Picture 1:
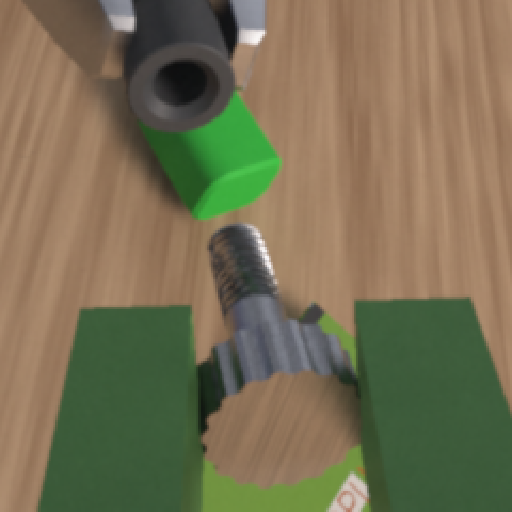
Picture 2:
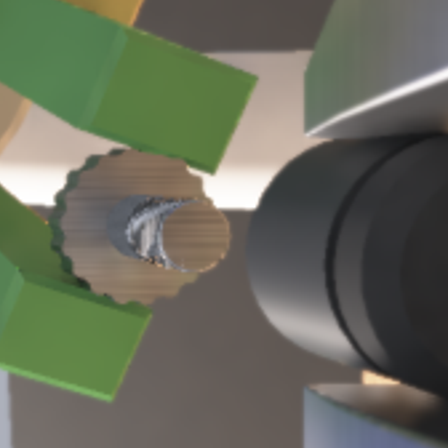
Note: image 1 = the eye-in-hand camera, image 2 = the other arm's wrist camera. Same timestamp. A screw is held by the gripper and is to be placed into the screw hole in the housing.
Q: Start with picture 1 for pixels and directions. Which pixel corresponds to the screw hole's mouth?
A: (181, 89)

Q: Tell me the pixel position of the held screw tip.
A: (234, 243)

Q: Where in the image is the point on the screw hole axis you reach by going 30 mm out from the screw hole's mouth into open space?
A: (214, 218)

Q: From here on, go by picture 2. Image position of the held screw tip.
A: (194, 236)

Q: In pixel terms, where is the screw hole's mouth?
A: (357, 248)

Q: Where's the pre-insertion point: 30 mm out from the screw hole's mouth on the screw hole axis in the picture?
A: (232, 229)

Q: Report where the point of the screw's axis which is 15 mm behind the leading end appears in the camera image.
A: (154, 229)

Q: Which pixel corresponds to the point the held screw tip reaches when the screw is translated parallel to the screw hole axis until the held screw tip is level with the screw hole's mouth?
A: (335, 262)

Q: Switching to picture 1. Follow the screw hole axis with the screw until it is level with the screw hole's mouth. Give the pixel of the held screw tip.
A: (190, 82)

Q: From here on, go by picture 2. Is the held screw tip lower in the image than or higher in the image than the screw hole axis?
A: Lower

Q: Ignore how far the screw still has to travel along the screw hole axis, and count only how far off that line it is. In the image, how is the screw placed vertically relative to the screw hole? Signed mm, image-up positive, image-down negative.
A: -1 mm

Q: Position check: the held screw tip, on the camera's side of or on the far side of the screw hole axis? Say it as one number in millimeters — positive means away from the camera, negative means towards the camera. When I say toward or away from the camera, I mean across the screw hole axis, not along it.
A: -2

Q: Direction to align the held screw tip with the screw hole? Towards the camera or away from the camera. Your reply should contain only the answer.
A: Away

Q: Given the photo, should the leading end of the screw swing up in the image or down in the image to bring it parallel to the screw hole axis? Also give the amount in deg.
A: 0°

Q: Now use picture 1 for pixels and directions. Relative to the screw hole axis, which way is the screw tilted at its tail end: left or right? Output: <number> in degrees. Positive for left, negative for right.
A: 0
